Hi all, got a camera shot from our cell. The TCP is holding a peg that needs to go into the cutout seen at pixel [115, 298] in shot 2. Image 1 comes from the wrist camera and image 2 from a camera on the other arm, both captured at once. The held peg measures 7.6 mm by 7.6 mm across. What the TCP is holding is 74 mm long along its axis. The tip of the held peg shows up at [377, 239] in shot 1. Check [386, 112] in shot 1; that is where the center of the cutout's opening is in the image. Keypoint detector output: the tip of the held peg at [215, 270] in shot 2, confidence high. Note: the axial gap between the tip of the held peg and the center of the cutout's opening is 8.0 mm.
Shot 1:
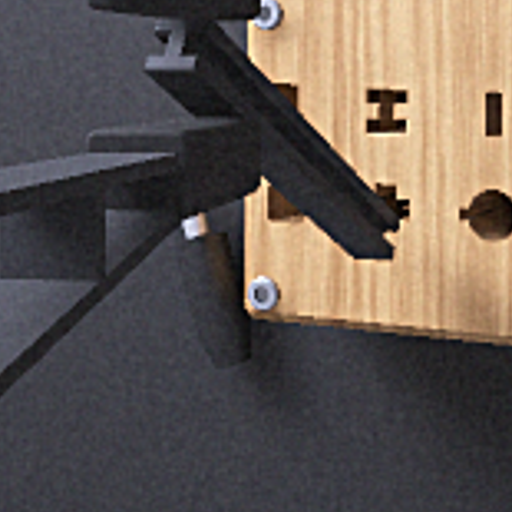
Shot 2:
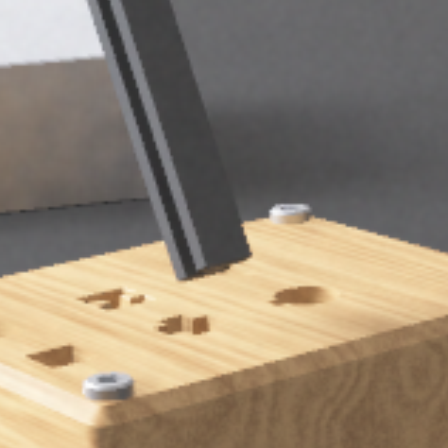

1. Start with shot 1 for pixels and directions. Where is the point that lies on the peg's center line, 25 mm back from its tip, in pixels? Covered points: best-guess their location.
[323, 187]
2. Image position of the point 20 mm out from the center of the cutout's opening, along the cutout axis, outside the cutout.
[342, 115]
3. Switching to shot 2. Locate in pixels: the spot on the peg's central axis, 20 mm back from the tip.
[169, 127]
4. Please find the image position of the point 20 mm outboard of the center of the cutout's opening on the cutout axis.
[107, 158]
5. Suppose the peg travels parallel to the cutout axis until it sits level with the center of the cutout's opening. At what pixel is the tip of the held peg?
[217, 329]
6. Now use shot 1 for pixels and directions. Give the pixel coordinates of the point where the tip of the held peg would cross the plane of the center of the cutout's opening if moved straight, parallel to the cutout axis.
[393, 233]
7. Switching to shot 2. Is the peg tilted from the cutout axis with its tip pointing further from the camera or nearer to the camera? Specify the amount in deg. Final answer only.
22 degrees nearer
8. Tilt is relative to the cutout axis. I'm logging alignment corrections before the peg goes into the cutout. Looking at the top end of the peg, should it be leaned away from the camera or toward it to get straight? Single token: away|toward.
toward
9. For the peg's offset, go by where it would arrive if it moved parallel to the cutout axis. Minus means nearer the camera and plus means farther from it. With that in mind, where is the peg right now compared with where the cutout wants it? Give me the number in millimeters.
-17.2 mm
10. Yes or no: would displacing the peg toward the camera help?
No
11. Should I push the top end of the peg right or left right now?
Right
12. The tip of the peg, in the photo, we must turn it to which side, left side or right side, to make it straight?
left
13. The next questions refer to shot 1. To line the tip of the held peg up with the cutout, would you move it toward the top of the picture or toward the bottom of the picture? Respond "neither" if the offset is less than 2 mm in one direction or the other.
up
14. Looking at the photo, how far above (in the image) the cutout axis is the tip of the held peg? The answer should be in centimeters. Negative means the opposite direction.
-2.17
